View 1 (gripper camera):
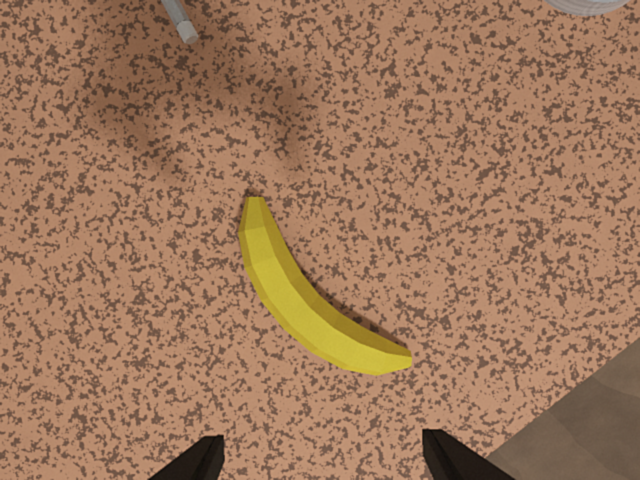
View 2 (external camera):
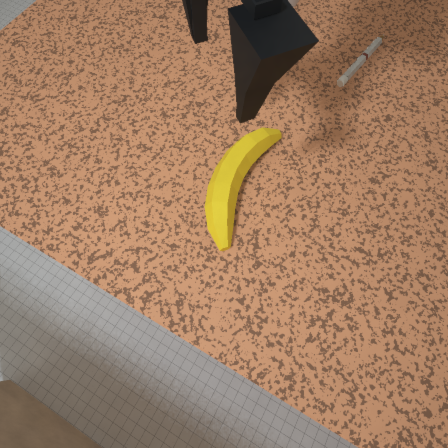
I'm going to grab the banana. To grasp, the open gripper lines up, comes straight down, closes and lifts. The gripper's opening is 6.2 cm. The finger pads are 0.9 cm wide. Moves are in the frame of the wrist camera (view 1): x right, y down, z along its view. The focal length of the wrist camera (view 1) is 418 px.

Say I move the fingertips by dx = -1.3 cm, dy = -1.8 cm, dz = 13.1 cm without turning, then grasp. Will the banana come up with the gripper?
No.

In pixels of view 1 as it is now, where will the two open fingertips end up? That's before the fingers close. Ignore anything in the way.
(251, 315) and (350, 312)
